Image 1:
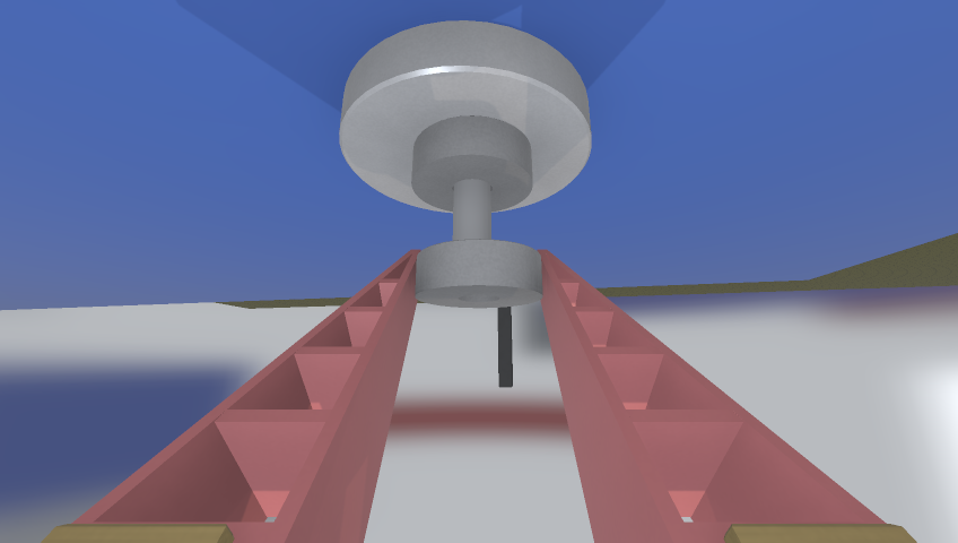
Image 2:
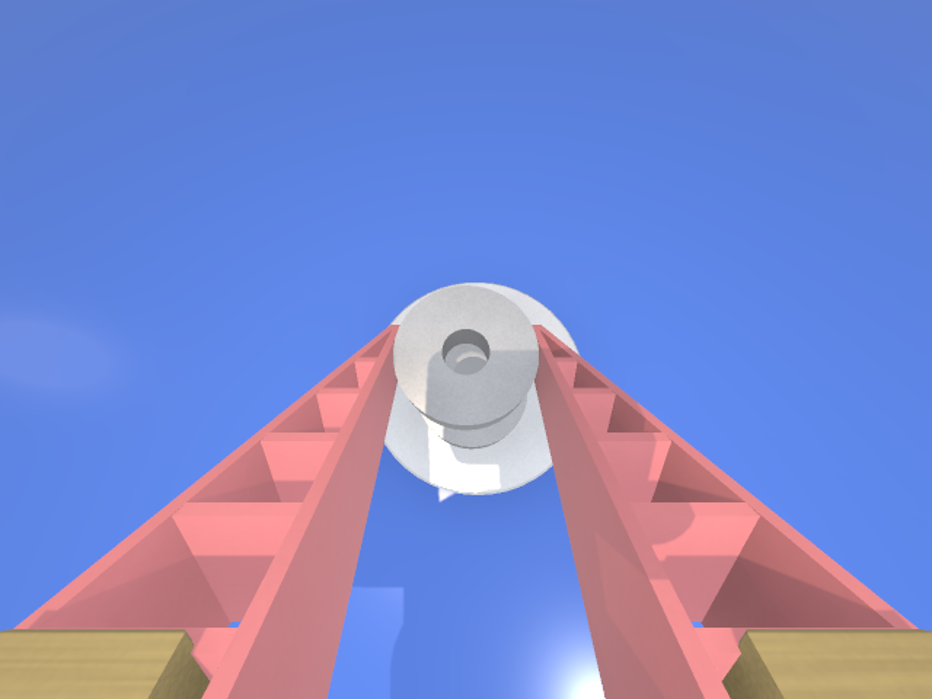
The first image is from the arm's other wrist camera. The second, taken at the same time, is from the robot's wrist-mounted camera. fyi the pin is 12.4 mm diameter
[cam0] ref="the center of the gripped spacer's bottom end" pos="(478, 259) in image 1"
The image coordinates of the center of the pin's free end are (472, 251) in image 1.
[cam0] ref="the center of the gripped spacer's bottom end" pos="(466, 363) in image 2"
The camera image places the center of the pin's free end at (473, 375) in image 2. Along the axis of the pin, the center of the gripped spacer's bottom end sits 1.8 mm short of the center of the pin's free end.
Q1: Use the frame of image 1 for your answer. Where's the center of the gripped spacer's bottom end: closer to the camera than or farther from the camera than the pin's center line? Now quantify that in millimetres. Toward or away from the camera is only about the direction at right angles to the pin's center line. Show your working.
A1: Image 1: leading end at (478, 259), pin at (472, 251)
Image 2: leading end at (466, 363), pin at (473, 375)
Let g be the gap along the axis, d the offset away from image 1's camera, and s the offset to the right in image 1
s ≈ 2.2 mm
In image 1 it looks 2.7 mm out along the axis: 0.95 g + 0.31 d = 2.7
In image 2 it looks 3.4 mm out along the axis: 0.24 g + 0.97 d - 0.07 s = 3.4
Solving: g = 1.8 mm, d = 3.2 mm
So: 3.2 mm farther
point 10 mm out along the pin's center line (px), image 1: (471, 281)
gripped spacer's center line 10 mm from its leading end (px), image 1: (478, 289)
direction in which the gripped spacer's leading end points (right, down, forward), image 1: [0.00, -0.97, 0.25]
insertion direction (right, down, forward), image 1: [0.00, -0.97, 0.25]
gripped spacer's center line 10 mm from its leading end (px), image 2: (466, 354)
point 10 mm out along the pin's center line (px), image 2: (473, 367)
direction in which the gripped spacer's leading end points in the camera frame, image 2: [0.00, 0.30, 0.95]
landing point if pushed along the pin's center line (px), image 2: (466, 365)
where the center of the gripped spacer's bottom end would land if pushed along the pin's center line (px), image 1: (478, 254)

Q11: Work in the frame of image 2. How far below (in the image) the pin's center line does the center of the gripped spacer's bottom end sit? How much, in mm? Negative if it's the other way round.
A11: -3.3

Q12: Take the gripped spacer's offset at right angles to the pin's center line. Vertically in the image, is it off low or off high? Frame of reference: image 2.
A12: High
